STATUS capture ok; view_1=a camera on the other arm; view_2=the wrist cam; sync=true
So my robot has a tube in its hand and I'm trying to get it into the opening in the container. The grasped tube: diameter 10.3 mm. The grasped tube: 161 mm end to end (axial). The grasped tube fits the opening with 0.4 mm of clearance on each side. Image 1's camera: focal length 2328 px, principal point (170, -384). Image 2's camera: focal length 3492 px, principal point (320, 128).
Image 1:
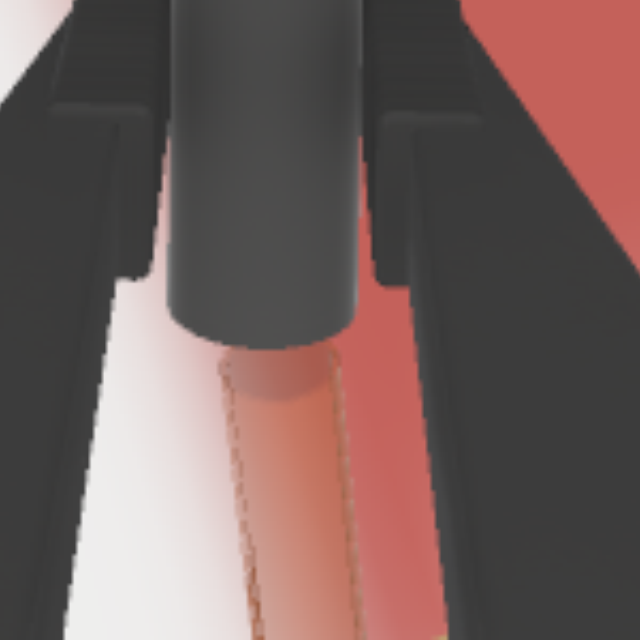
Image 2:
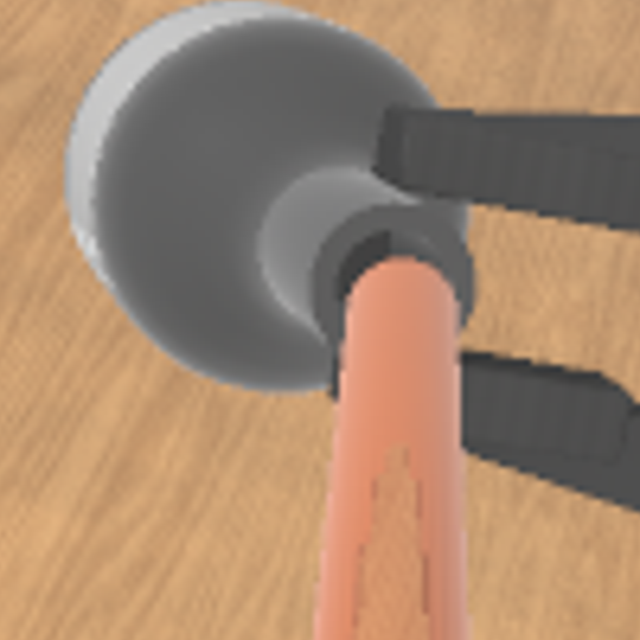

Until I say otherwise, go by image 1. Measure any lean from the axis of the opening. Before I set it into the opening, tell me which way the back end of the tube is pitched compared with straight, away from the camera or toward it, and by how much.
Away from the camera by 11°
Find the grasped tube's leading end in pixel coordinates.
(279, 363)
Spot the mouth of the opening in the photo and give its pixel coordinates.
(261, 303)
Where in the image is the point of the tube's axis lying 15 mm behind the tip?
(294, 502)
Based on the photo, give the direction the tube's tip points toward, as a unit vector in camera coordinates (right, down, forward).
[-0.10, -0.93, -0.35]
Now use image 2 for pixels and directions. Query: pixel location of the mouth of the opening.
(393, 287)
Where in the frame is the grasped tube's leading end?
(402, 312)
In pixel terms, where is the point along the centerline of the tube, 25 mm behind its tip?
(400, 374)
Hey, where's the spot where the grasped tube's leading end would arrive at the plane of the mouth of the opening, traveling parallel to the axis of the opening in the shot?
(391, 304)
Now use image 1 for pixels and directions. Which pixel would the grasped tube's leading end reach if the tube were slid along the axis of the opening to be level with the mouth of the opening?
(280, 304)
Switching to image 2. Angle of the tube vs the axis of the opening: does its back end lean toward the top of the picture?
no
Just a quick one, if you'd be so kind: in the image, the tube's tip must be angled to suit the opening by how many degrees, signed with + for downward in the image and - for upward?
+4°
